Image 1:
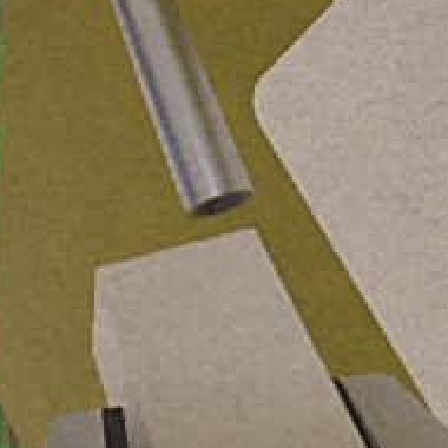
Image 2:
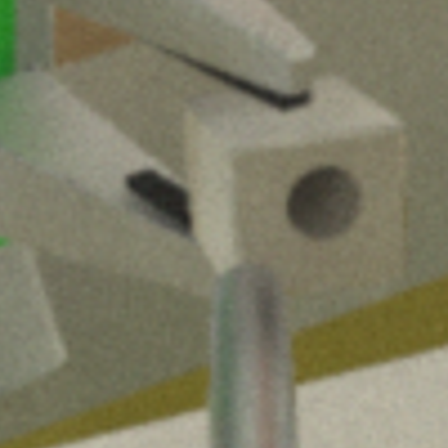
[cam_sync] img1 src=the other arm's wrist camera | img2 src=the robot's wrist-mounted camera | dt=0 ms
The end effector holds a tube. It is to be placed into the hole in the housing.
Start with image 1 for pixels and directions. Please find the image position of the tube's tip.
(220,205)

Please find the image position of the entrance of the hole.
(155,293)

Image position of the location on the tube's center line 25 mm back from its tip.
(154,30)

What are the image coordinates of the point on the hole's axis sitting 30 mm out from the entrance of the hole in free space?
(85,110)

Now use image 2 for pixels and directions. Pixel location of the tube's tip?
(249,296)

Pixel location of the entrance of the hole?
(324,203)

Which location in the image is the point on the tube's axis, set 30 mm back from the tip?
(252,418)

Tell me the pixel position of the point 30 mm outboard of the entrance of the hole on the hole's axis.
(416,296)

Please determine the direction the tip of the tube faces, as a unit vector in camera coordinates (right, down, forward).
[0.15, -0.34, 0.93]

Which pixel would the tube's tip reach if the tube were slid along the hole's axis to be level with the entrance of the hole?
(241,285)

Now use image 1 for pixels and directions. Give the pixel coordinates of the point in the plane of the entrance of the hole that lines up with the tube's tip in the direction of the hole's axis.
(232,230)

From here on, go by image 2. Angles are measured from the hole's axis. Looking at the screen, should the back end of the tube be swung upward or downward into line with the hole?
upward

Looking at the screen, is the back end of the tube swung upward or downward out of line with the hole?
downward

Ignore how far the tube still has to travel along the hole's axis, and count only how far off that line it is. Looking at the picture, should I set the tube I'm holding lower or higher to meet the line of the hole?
higher

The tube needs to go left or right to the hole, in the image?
Right

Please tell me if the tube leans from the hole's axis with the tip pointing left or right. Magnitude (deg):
Right, 13.0°

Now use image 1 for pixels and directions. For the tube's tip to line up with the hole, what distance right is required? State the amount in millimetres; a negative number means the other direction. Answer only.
-11.2

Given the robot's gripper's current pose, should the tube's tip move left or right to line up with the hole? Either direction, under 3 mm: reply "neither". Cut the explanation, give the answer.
Left

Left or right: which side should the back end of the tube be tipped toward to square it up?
Left
